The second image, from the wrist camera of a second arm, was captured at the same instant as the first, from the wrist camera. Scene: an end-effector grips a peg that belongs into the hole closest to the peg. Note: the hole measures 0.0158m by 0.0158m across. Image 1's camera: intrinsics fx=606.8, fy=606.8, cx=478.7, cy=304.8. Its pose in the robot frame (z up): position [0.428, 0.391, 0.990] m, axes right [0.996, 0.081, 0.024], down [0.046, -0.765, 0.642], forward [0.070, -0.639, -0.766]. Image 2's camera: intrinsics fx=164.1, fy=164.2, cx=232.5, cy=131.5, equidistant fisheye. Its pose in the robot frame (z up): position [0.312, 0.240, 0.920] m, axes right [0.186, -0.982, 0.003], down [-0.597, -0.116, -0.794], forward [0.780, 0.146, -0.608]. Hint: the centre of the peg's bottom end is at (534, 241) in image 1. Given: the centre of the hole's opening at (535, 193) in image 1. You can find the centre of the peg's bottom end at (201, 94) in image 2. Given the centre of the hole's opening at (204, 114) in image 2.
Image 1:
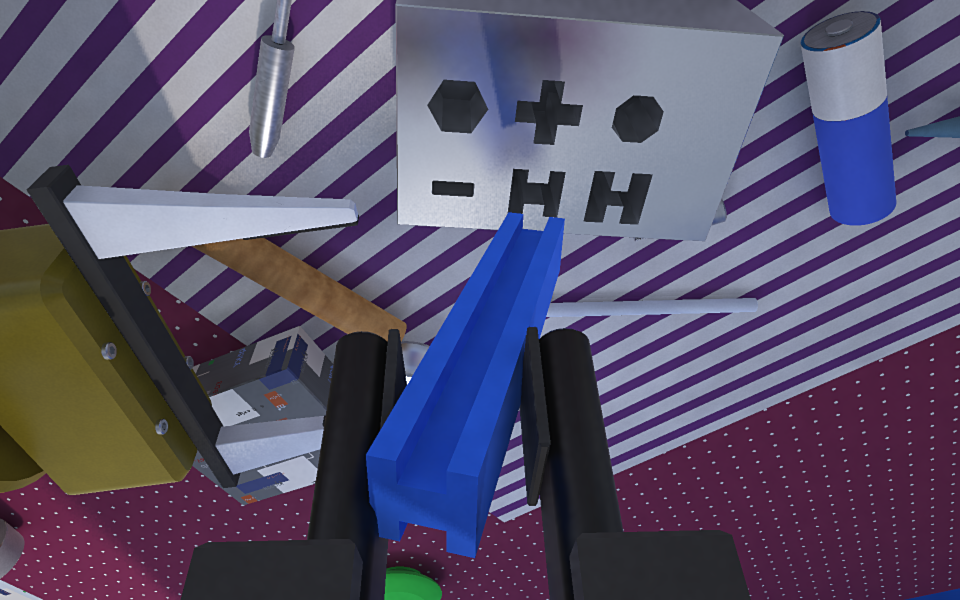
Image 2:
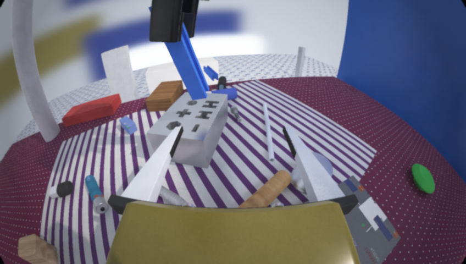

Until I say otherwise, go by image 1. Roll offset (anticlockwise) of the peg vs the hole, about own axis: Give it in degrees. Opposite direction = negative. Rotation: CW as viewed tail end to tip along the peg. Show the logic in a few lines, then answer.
Across its tip, its midline runs from (506, 238) to (562, 245)
Matched to the hole, that would run from (507, 236) to (562, 247)
So it's rolled about 4° anticlockwise
=> 4
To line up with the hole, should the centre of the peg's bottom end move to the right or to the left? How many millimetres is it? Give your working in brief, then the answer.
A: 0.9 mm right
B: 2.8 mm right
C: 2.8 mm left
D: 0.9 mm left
Tip at (534, 241), hole at (535, 193)
Gap along the axis ≈ 26.1 mm
Pushed straight in, it lands at (526, 193)
Its miss has a component of 9.4 px to the left
Scale that way ≈ 3.3 px/mm
Offset = 9.4 / 3.3 = 2.8 mm
=> B
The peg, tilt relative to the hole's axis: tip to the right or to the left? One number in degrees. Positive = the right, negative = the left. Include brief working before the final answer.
Tip at (534, 241)
50 mm back along its center line: (495, 333)
If it were straight, that would be at (556, 376)
The difference has a component of 51.4 px to the left
At about 4.87 px/mm, that's 51.4 / 4.87 = 10.6 mm
Its tail end leans asin(10.6 / 50) = 12° that way, so its tip points to the right
=> 12
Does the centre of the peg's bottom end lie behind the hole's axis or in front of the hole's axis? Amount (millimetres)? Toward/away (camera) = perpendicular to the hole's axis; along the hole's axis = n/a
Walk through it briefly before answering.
Image 1: tip at (534, 241), hole at (535, 193)
Image 2: tip at (201, 94), hole at (204, 114)
Let g be the gap along the axis, d the offset away from image 1's camera, and s the offset to the right in image 1
s ≈ -2.9 mm
In image 1 it looks 12.6 mm out along the axis: 0.5 g + 0.86 d + 0.01 s = 12.6
In image 2 it looks 21.0 mm out along the axis: 0.86 g - 0.05 d + 0.51 s = 21.0
Solving: g = 26.1 mm, d = -0.5 mm
=> in front, 0.5 mm
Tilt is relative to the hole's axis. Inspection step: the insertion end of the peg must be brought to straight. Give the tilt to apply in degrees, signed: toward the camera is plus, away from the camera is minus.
15°
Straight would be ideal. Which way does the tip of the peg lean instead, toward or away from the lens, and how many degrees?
Away from the lens, 15°
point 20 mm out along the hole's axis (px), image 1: (542, 229)
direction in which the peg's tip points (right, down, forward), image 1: [0.23, -0.46, 0.86]
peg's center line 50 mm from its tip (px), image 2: (181, 51)
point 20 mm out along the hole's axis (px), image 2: (202, 98)
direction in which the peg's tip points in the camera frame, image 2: [0.22, 0.61, 0.76]
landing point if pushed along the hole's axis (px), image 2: (203, 116)
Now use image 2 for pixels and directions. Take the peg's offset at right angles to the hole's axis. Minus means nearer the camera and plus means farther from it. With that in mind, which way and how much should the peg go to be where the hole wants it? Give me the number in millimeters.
+2.8 mm
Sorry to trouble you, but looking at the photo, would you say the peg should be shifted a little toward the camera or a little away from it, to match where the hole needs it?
away
